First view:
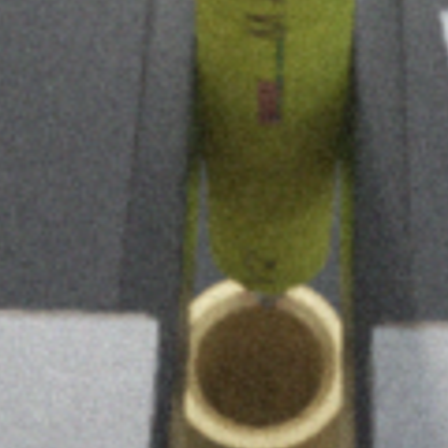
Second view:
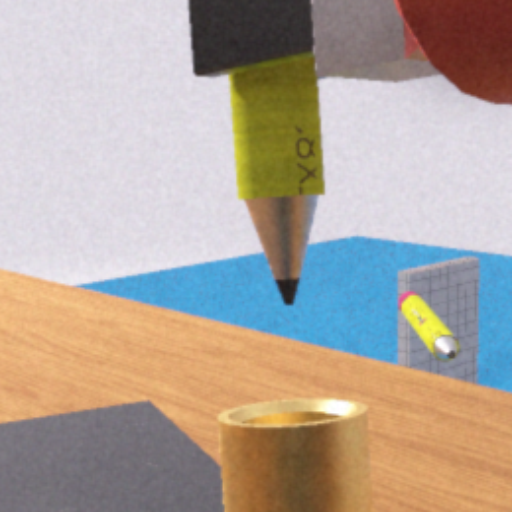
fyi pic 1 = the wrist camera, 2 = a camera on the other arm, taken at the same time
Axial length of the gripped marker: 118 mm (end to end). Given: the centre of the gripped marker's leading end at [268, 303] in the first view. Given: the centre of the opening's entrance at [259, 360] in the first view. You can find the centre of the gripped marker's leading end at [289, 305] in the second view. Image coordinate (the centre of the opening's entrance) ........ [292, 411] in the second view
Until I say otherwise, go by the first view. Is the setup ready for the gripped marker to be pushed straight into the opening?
Yes. It's lined up and straight, so guide it straight in.

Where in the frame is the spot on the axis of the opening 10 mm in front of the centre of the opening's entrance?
[260, 327]

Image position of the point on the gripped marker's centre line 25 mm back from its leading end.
[270, 197]

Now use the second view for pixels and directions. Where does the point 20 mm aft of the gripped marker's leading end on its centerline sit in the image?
[279, 172]

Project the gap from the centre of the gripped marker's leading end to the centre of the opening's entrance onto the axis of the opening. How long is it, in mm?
16.5 mm

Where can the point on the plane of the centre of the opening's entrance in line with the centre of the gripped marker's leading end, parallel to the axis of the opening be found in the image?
[296, 410]

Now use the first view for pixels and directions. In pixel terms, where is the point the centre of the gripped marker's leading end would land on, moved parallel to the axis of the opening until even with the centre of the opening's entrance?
[266, 360]

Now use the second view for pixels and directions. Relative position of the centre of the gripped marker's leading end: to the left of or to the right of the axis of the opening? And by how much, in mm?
0.6 mm right
